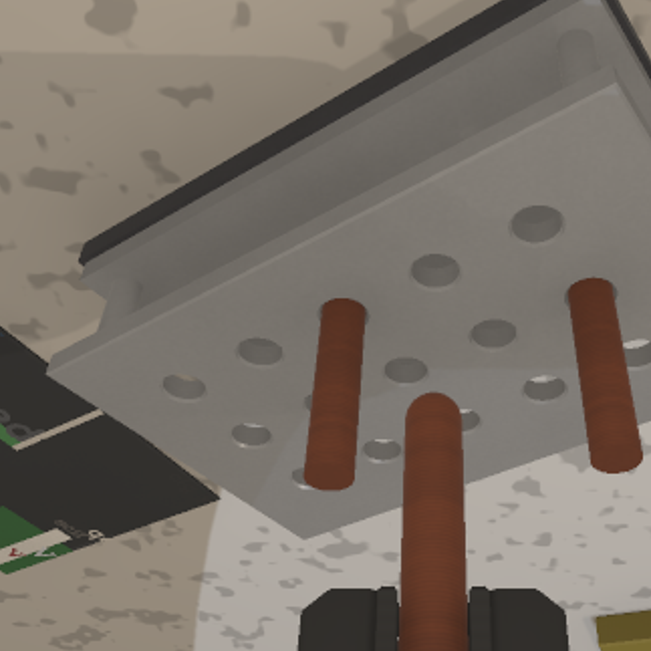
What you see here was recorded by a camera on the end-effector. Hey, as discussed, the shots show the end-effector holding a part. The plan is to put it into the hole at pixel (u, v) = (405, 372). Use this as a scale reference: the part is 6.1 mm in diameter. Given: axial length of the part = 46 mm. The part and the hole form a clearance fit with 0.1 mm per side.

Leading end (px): x=433, y=399
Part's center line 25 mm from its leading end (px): x=433, y=612
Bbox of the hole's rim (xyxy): [384, 359, 426, 385]
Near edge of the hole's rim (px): x=405, y=359
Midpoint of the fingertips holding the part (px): x=433, y=597
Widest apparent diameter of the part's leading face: 25 px
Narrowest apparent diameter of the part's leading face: 16 px
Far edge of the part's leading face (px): x=433, y=407
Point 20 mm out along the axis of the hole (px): x=402, y=489
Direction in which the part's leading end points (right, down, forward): [0.00, -0.69, 0.72]
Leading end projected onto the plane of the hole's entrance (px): x=433, y=241
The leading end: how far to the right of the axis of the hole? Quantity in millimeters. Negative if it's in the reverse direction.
4
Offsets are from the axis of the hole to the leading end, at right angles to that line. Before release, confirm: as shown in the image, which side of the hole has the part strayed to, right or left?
Right
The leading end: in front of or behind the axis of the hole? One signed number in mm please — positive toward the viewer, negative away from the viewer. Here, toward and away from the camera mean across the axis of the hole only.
27
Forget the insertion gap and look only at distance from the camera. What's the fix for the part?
Move it away from the camera.
